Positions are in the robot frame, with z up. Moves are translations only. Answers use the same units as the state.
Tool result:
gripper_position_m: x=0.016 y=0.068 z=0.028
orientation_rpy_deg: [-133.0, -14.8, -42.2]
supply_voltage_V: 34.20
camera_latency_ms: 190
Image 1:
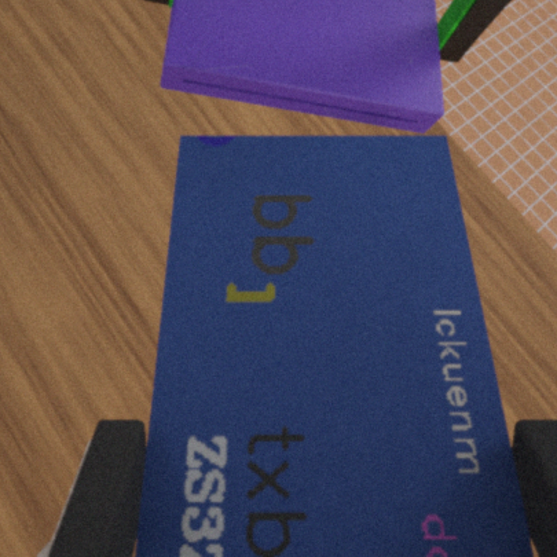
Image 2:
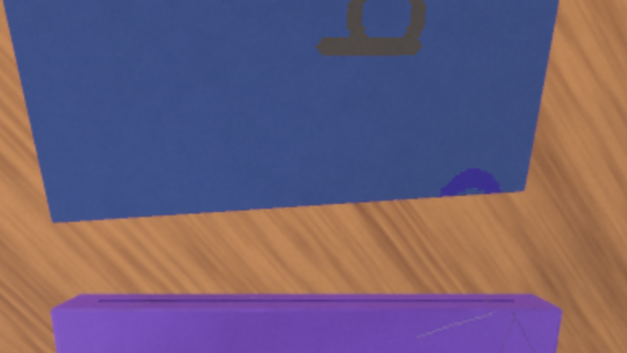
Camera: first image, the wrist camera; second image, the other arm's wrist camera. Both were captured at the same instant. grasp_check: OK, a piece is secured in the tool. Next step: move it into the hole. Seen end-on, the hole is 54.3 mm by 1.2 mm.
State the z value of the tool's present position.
0.028
